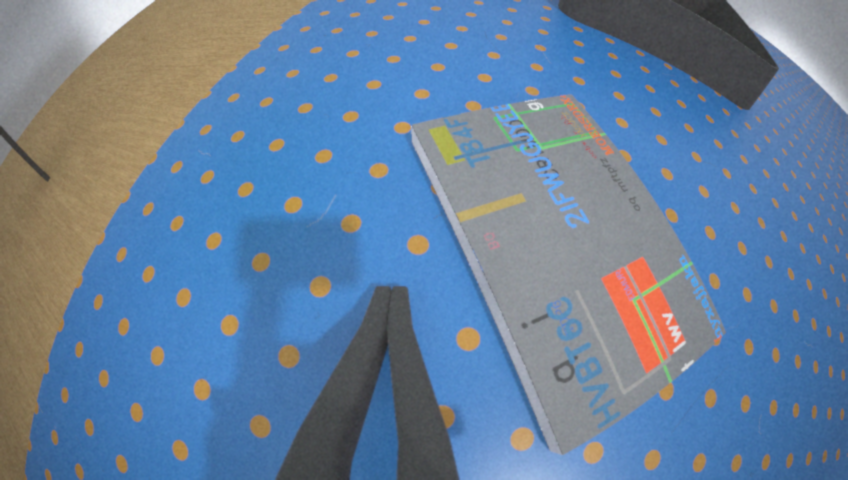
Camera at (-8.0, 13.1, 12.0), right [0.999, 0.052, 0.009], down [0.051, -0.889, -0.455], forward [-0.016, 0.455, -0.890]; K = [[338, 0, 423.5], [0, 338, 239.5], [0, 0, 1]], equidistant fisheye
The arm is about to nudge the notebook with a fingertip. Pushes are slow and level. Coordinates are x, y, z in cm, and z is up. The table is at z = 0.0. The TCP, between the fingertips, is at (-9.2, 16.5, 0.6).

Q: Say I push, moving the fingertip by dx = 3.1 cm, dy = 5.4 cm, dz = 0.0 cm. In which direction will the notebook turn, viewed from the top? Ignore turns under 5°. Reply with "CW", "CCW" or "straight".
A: CW

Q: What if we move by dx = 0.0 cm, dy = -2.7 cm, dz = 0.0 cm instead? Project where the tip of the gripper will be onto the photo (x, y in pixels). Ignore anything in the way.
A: (385, 375)

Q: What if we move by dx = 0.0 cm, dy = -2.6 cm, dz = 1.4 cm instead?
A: (381, 368)

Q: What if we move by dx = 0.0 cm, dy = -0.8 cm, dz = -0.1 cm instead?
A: (390, 322)
